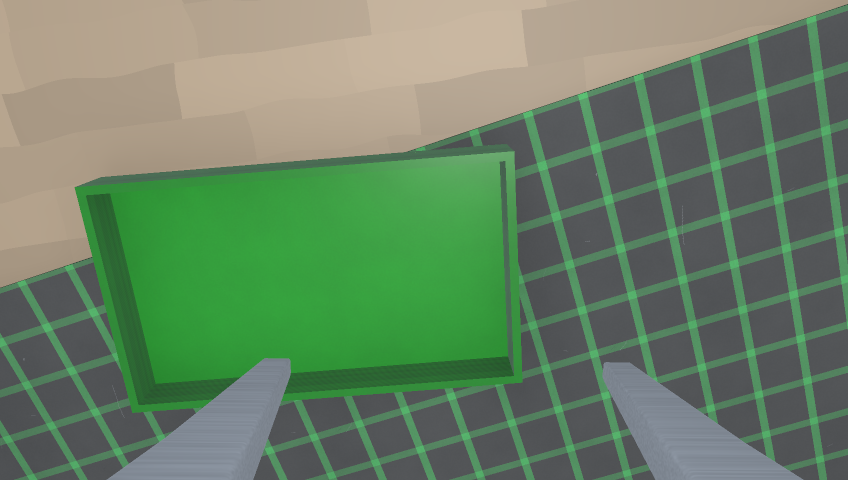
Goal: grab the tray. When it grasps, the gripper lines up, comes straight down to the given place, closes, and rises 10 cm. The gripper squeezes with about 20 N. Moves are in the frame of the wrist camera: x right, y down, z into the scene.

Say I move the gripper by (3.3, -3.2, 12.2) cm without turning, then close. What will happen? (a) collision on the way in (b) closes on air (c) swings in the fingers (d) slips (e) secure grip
e

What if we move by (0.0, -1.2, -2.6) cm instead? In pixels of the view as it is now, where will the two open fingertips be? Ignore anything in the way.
(265, 339) and (636, 343)

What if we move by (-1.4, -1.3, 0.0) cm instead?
(241, 320) and (553, 324)

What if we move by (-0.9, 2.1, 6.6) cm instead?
(305, 384) and (527, 386)
